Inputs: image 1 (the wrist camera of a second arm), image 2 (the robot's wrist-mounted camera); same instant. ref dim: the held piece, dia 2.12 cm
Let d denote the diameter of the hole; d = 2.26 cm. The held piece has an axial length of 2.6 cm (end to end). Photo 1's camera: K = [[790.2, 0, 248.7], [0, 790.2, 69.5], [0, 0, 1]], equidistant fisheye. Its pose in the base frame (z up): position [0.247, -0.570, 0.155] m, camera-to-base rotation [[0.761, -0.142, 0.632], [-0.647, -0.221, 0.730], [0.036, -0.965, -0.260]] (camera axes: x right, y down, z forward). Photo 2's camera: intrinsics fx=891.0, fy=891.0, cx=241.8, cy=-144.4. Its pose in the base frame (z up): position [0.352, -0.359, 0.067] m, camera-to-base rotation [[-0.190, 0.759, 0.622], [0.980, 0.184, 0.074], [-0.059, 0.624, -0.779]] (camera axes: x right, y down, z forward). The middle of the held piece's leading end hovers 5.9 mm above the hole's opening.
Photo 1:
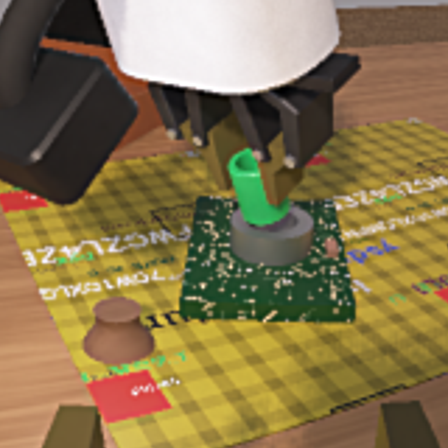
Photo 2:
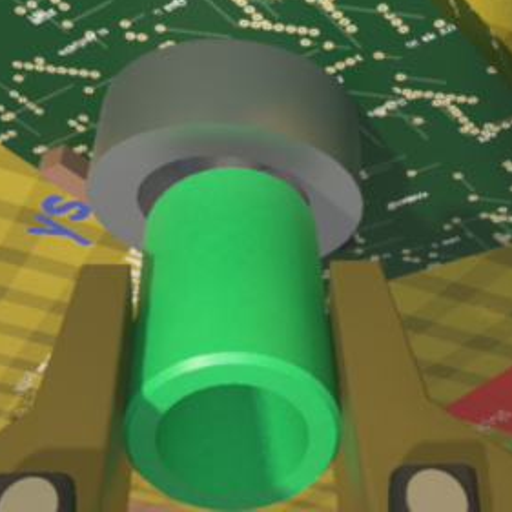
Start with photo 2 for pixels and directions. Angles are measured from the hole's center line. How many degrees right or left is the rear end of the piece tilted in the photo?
3° right.

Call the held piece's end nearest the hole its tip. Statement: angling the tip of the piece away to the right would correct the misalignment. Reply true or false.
true

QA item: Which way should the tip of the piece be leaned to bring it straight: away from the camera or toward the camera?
The tip should be leaned 19° toward the camera.

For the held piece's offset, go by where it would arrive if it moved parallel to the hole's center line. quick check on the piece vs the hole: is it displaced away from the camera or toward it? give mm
toward the camera, 2.9 mm

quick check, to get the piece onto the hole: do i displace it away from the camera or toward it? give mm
away from the camera, 2.9 mm
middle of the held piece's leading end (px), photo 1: (266, 209)
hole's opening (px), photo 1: (272, 220)
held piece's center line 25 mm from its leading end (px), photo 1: (253, 161)
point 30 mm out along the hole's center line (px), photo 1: (275, 156)
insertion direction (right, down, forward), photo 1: [-0.04, 0.96, 0.26]
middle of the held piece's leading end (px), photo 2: (230, 238)
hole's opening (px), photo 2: (223, 205)
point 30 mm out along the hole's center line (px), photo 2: (201, 473)
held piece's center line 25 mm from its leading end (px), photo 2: (232, 431)
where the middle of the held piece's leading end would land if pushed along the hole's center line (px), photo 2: (233, 193)
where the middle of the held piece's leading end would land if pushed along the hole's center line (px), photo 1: (265, 221)

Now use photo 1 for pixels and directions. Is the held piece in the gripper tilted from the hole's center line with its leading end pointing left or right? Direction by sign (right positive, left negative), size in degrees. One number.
14
